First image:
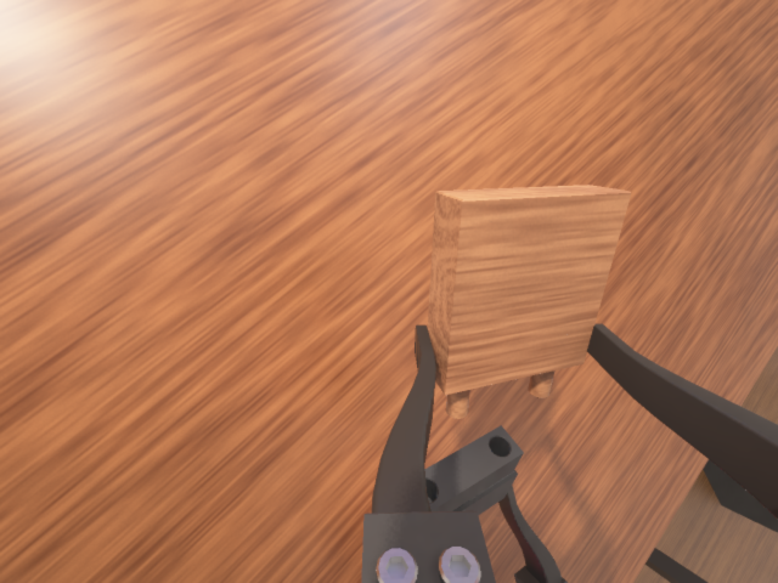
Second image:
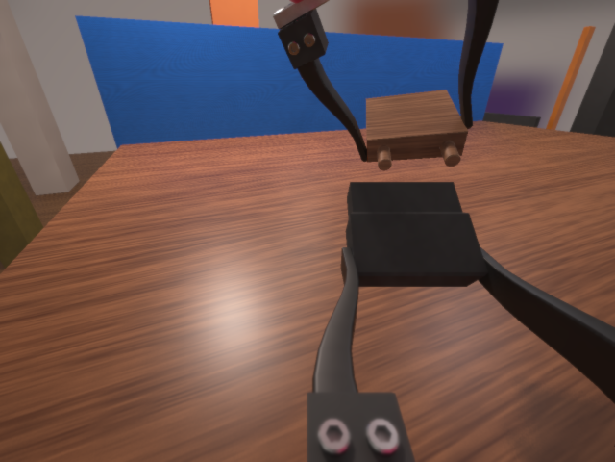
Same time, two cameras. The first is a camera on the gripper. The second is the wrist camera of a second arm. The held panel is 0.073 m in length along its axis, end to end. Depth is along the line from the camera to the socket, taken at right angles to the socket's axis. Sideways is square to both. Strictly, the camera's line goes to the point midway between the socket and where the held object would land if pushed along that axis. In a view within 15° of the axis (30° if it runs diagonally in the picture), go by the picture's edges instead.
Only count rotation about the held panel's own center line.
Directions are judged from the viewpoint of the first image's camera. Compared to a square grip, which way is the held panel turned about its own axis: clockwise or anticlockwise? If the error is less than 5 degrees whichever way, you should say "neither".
anticlockwise
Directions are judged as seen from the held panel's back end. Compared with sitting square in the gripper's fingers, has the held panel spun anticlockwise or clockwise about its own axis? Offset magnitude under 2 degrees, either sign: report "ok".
anticlockwise
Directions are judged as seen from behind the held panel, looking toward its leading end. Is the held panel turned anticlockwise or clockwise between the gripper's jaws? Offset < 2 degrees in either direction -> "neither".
anticlockwise
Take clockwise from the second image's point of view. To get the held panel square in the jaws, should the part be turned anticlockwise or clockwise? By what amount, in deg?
anticlockwise, 16 degrees
